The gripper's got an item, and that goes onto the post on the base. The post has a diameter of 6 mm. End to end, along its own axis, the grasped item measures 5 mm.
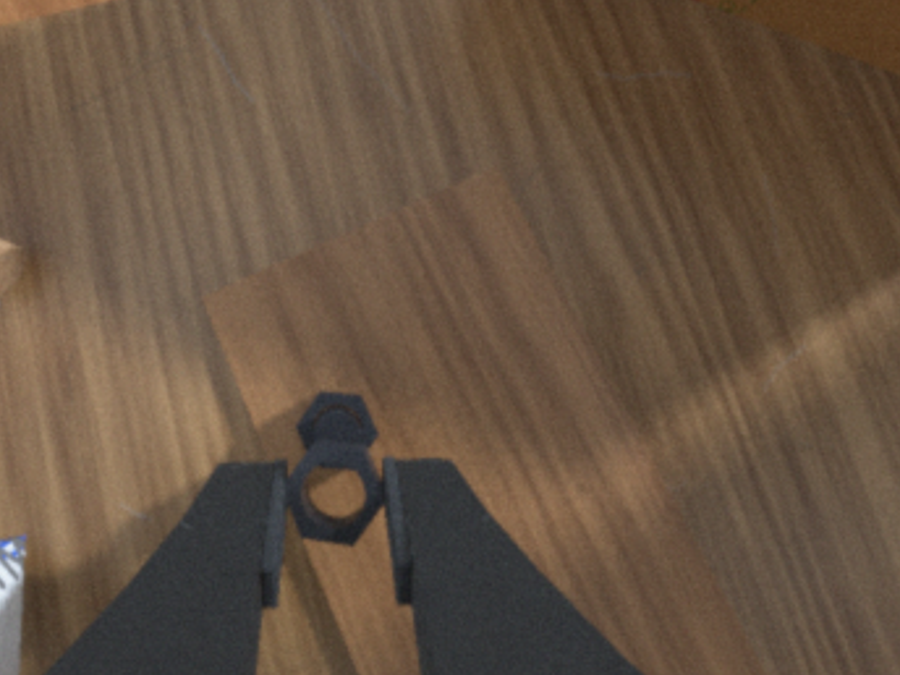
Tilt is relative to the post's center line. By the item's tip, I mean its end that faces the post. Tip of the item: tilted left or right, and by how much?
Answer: Right by 6°
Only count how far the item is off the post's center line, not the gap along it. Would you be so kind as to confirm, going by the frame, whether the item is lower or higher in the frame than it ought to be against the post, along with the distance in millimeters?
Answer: Lower, 5 mm
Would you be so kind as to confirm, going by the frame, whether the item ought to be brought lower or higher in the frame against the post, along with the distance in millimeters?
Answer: Higher, 5 mm
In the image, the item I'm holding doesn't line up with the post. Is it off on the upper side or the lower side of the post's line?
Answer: lower
